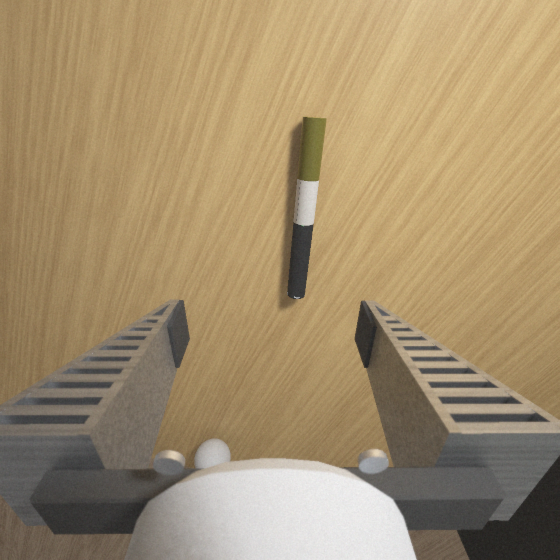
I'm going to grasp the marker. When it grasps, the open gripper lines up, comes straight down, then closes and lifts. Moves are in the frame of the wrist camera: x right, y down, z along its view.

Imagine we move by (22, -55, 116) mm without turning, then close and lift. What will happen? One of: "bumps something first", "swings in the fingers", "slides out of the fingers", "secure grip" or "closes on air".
closes on air

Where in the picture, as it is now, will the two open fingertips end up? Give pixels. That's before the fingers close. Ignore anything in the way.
(264, 225) and (348, 226)

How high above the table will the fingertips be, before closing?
21 mm
